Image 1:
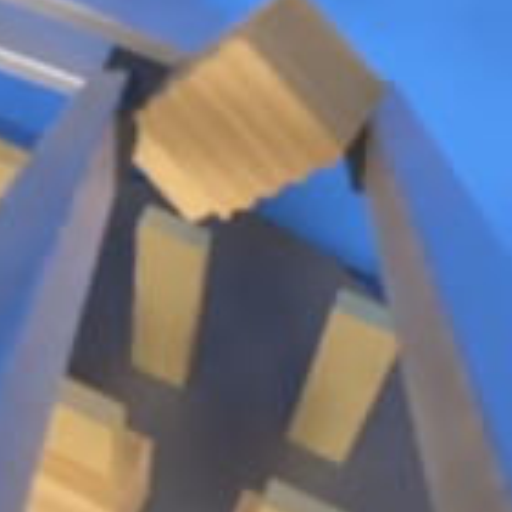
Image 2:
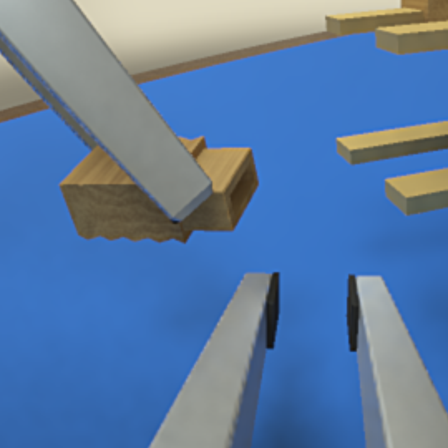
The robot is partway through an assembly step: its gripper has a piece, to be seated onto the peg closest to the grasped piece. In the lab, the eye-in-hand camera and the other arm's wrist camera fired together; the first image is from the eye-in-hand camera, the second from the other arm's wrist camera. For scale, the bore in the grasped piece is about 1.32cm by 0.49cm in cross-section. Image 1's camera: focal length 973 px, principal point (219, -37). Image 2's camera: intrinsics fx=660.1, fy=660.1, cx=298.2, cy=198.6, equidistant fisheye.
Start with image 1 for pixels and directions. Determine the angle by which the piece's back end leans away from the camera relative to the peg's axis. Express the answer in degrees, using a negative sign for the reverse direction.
-11
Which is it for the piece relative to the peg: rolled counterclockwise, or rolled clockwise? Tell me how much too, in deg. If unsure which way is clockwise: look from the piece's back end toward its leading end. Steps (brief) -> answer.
Across its leading end, its midline runs from (129, 115) to (208, 203)
Matched to the peg, that would run from (123, 122) to (213, 195)
So it's rolled about 11° clockwise
Answer: clockwise, 11°
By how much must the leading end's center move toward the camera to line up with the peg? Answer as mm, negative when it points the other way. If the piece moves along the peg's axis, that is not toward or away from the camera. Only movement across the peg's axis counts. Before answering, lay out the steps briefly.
Image 1: leading end at (168, 159), peg at (174, 227)
Image 2: leading end at (242, 188), peg at (395, 197)
Let g be the gap along the axis, d the offset away from image 1's camera, and s the offset to the right in image 1
s ≈ -1.9 mm
In image 1 it looks 9.7 mm out along the axis: 0.5 g + 0.86 d + 0.01 s = 9.7
In image 2 it looks 29.5 mm out along the axis: 0.94 g + 0.01 d + 0.33 s = 29.5
Solving: g = 32.1 mm, d = -7.4 mm
Answer: -7.4
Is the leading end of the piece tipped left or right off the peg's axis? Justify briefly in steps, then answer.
Leading end at (168, 159)
30 mm back along its center line: (283, 86)
If it were straight, that would be at (179, 26)
The difference has a component of 108.7 px right
At about 7.82 px/mm, that's 108.7 / 7.82 = 13.9 mm
Its back end leans asin(13.9 / 30) = 28° that way, so its leading end points left
Answer: left
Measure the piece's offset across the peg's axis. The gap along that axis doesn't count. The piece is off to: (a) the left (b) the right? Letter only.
a
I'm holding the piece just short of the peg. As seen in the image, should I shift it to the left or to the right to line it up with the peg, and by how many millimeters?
To the right, 1.9 mm
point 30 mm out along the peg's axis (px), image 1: (184, 127)
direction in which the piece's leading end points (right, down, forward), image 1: [-0.53, 0.45, 0.72]
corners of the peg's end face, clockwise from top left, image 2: (384, 179), (406, 197), (406, 215), (385, 196)
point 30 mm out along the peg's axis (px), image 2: (257, 222)
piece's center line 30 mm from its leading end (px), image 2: (116, 188)
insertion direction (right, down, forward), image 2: [0.97, -0.18, 0.19]
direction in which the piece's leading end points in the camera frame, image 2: [0.96, 0.01, -0.29]
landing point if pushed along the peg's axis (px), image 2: (392, 162)
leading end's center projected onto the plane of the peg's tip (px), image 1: (160, 264)
